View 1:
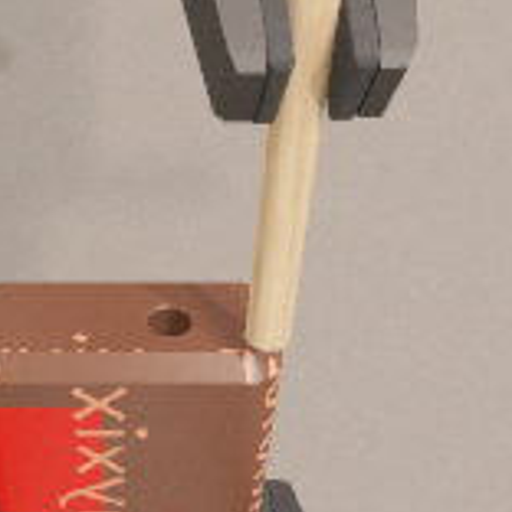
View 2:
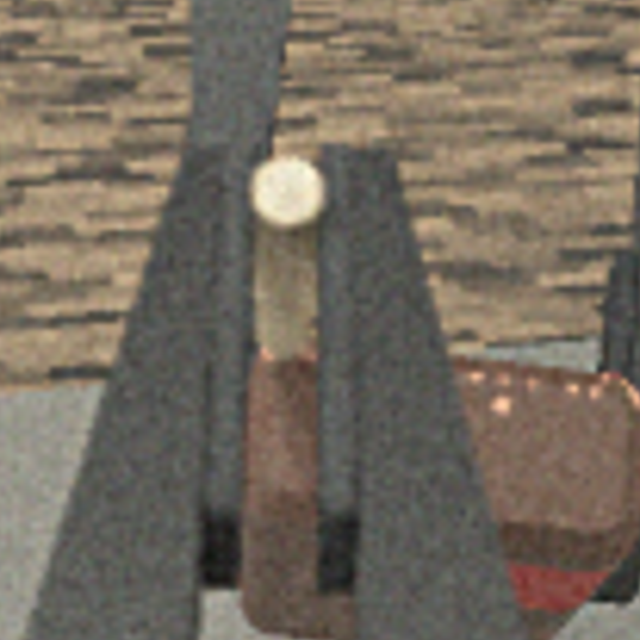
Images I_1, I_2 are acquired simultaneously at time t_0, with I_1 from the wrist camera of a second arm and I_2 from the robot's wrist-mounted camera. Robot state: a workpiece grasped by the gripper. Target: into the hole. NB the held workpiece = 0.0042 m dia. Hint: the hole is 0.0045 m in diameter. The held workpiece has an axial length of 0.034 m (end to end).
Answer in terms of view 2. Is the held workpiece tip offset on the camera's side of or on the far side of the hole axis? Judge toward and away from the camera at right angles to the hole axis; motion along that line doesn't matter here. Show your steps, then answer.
View 2: leading end at [283, 332], hole at [387, 423]
View 1: leading end at [267, 337], hole at [169, 320]
Let g be the gap along the axis, d the offset away from view 2's camera, and s the offset to the right in view 2
s ≈ -9.1 mm
In view 2 it looks 4.8 mm out along the axis: 0.28 g + 0.95 d + 0.1 s = 4.8
In view 1 it looks -1.3 mm out along the axis: 0.79 g - 0.62 d - 0.02 s = -1.3
Solving: g = 2.3 mm, d = 5.3 mm
Final answer: Far side

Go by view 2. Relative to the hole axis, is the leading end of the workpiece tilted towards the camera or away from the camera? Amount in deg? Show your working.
If it were straight, the workpiece would be seen about 19° from end-on
It's seen about 15° from end-on
Its back end leans 19 - 15 = 4° towards the camera, so its leading end points away from the camera
Final answer: Away, 4 deg

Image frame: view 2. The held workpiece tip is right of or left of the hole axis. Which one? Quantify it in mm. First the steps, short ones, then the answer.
Leading end at [283, 332], hole at [387, 423]
Gap along the axis ≈ 2.4 mm
Pushed straight in, it lands at [283, 341]
Its miss has a component of 115.4 px left
Scale that way ≈ 12.64 px/mm
Offset = 115.4 / 12.64 = 9.1 mm
Final answer: Left, 9.1 mm

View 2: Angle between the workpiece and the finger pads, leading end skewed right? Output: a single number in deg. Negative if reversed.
0
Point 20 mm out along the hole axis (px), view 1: [177, 133]
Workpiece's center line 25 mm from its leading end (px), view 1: [301, 70]
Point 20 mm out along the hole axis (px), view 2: [408, 343]
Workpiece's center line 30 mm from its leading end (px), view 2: [286, 213]
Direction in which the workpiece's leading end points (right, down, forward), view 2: [0.00, 0.31, 0.95]
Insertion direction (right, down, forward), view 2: [-0.01, 0.38, 0.93]
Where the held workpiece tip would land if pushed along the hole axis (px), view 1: [264, 356]
